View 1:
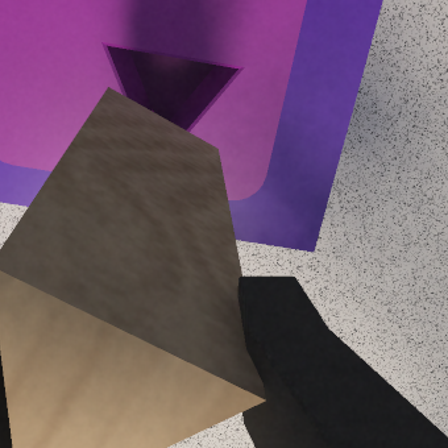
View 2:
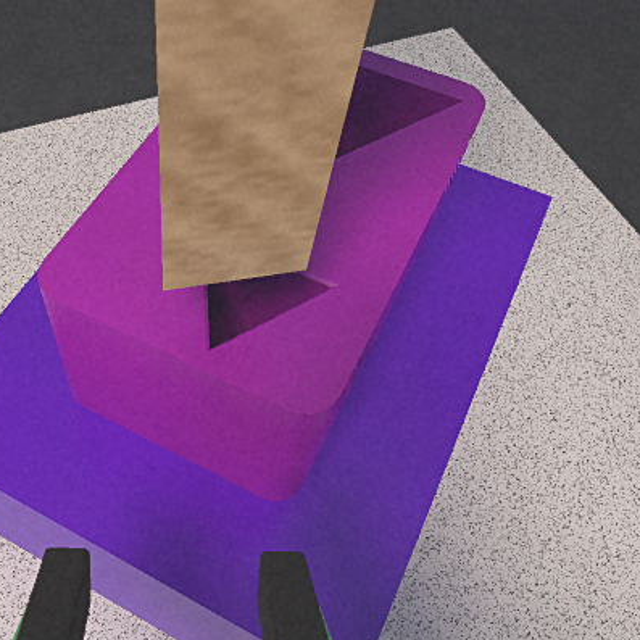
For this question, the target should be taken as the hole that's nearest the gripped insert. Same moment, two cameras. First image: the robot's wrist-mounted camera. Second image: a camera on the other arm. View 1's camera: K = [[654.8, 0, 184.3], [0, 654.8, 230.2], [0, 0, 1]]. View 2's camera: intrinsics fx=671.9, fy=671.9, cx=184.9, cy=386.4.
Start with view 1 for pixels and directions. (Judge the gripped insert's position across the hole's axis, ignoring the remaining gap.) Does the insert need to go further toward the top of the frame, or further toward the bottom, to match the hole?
Further toward the top
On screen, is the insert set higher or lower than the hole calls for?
lower
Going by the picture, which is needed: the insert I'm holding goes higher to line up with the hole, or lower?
higher
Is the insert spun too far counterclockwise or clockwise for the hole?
Clockwise
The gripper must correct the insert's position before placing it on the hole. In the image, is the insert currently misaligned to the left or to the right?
To the left
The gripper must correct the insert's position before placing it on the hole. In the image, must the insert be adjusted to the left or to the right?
To the right
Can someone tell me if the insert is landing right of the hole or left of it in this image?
It's landing left of it.
